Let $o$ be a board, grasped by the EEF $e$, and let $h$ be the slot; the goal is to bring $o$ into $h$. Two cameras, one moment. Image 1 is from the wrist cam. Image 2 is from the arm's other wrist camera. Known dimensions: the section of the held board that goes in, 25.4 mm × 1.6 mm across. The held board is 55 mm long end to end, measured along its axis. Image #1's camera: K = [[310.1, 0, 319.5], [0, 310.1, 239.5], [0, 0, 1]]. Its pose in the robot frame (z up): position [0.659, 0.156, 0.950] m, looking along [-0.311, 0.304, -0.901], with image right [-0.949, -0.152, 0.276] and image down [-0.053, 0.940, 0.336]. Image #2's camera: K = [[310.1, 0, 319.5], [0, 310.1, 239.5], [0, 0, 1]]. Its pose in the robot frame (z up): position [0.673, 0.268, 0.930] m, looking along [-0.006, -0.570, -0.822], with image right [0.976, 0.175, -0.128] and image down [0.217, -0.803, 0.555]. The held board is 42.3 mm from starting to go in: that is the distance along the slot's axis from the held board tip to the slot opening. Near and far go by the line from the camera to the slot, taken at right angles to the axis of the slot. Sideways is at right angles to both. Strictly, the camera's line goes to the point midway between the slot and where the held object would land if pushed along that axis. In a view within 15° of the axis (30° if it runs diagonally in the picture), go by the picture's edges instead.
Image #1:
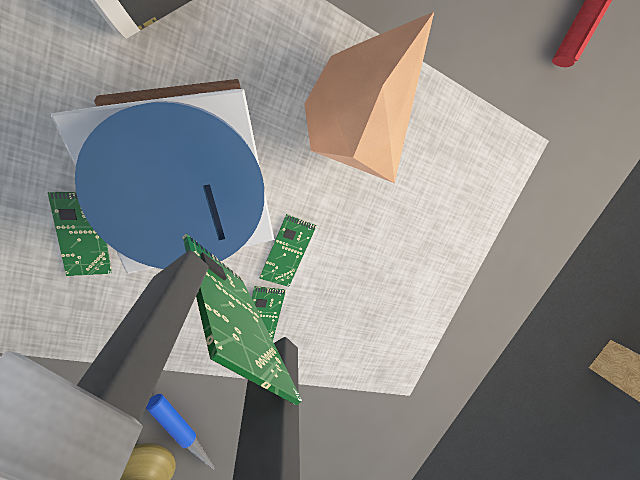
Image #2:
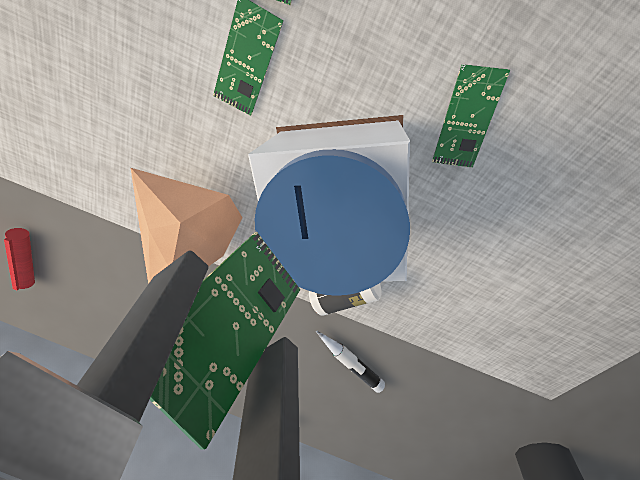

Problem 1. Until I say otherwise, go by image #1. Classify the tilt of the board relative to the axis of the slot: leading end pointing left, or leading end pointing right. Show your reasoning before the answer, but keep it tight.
Leading end at [214, 258]
50 mm back along its center line: [255, 365]
If it were straight, that would be at [212, 379]
The difference has a component of 42.9 px right
At about 5.23 px/mm, that's 42.9 / 5.23 = 8.2 mm
Its rear end leans asin(8.2 / 50) = 9° that way, so its leading end points left
Answer: left
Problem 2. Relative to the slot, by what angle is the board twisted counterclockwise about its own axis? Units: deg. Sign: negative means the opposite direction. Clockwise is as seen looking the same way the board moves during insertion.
29
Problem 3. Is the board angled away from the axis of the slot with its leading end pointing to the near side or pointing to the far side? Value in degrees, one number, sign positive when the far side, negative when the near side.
2
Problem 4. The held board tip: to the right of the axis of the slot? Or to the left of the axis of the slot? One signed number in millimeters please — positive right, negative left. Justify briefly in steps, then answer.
Leading end at [214, 258], slot at [214, 213]
Gap along the axis ≈ 42.3 mm
Pushed straight in, it lands at [214, 214]
Its miss has a component of 0.3 px right
Scale that way ≈ 2.34 px/mm
Offset = 0.3 / 2.34 = 0.1 mm
Answer: 0.1
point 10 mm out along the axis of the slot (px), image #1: [214, 221]
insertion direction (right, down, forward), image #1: [-0.29, -0.42, 0.86]
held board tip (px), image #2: [277, 261]
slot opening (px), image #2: [301, 213]
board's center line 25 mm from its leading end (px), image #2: [240, 309]
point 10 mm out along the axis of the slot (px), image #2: [297, 222]
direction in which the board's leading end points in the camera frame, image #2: [0.30, -0.46, 0.83]
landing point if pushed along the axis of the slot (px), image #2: [301, 212]
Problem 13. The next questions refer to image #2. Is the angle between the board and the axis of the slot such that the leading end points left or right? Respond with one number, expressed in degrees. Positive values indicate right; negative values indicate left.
9
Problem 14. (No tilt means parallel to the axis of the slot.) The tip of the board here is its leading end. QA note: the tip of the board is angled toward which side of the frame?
Right
